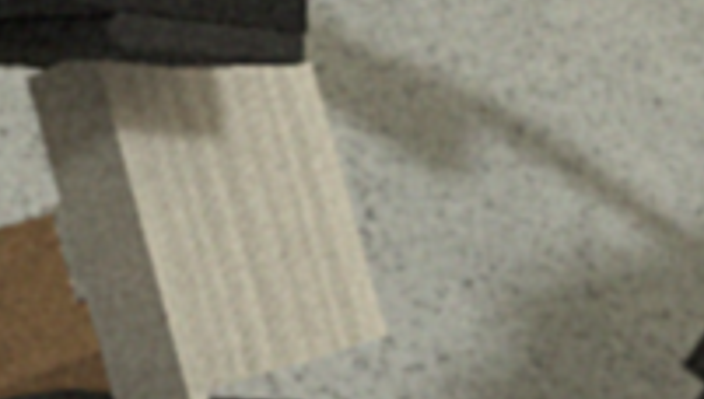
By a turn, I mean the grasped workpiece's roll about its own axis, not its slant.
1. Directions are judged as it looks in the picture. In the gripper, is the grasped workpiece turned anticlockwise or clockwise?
Anticlockwise
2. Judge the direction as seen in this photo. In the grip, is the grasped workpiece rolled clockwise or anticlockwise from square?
Anticlockwise
